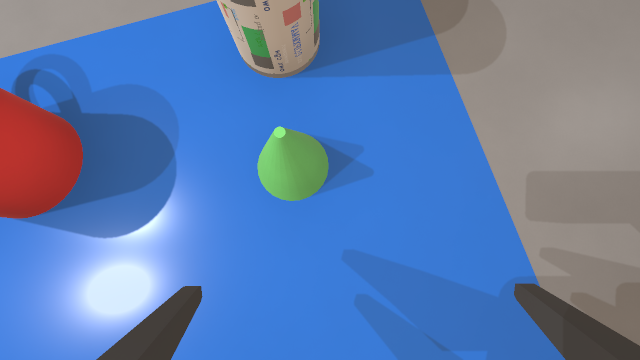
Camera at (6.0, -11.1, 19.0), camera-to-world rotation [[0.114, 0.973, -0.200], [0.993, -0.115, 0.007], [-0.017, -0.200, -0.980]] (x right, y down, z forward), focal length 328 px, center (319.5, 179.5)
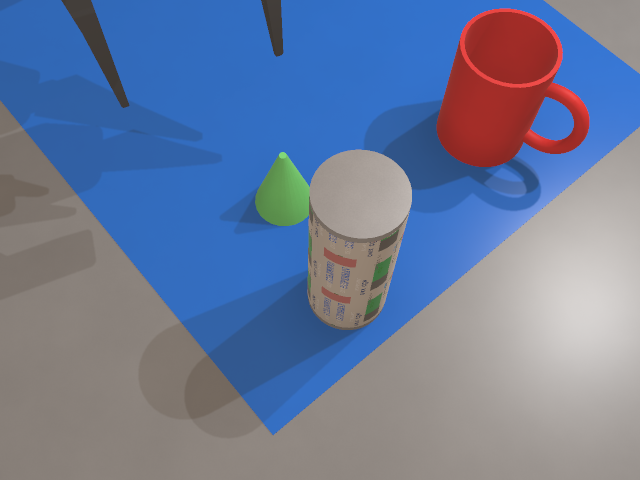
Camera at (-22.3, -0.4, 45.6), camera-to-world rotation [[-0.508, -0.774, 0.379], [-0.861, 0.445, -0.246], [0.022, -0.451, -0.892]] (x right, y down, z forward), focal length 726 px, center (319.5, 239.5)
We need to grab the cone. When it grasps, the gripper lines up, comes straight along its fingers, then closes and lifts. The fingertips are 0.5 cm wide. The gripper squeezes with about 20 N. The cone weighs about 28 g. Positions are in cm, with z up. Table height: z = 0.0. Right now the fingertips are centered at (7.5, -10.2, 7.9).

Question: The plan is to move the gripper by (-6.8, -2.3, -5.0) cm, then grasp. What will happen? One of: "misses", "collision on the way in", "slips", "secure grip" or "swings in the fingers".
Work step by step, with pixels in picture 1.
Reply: Open fingertips: (188, 147) and (384, 144)
Their height above the table: 2.9 cm
Way in: clear.
The fingers overlap it by 2.4 cm from their tips.
Width at the pads: 2.3 cm
Once gripped, the pads press on it about 20° from head-on.
Weight: about 28 g
Center of mass: (290, 158)
The pads can hold that.
Answer: secure grip

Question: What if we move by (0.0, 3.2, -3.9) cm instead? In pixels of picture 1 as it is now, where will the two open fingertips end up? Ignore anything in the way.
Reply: (305, 271) and (535, 269)

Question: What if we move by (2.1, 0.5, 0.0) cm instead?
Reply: (219, 359) and (545, 358)
